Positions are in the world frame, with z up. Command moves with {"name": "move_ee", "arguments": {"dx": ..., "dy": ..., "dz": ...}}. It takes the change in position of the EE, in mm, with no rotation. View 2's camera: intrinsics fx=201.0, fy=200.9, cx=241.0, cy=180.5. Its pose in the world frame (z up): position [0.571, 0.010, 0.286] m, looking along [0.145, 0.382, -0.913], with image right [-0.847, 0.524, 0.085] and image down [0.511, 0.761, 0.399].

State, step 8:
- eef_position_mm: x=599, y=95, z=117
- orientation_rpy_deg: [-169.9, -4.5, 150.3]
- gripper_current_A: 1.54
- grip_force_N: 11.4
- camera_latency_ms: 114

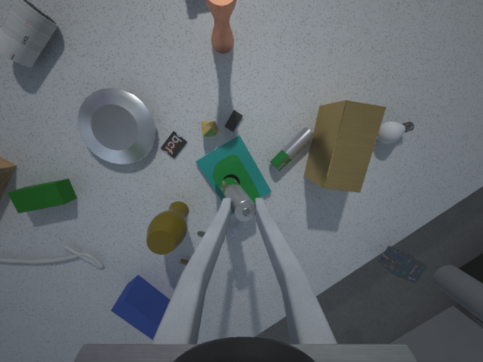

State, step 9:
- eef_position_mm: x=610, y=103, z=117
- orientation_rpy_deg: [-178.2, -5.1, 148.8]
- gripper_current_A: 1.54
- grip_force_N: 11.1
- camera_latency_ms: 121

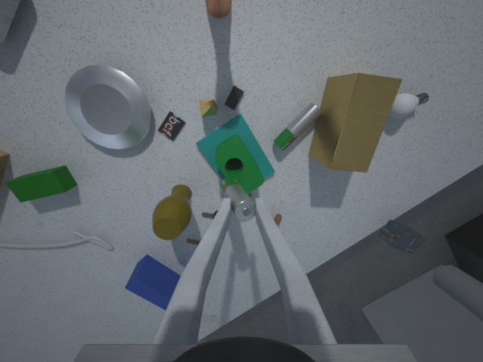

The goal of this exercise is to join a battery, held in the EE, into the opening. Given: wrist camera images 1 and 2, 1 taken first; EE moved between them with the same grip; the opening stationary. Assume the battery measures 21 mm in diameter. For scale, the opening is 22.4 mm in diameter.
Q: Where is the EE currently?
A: x=610, y=103, z=117
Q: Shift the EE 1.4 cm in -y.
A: {"name": "move_ee", "arguments": {"dx": 0, "dy": -14, "dz": 0}}
